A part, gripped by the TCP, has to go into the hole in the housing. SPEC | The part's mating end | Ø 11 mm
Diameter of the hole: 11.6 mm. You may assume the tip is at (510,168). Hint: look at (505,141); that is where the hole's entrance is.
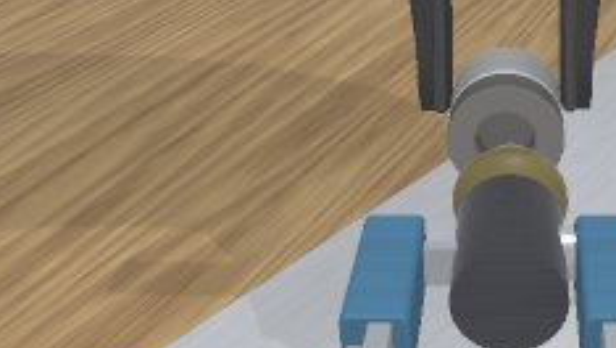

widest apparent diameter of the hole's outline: 58 px
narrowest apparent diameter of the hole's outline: 52 px
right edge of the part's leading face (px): (537,168)
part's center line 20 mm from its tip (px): (510,220)
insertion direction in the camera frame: [0.00, -0.45, 0.89]
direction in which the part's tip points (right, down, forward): [0.00, -0.45, 0.89]
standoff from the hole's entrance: 9.6 mm
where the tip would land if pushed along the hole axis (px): (510,146)

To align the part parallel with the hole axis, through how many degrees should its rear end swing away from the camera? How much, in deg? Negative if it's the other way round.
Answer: 0

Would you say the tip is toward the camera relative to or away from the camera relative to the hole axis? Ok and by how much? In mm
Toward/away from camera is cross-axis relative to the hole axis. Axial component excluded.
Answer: 1.2 mm away

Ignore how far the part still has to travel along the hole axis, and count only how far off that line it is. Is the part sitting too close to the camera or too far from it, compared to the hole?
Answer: Too far
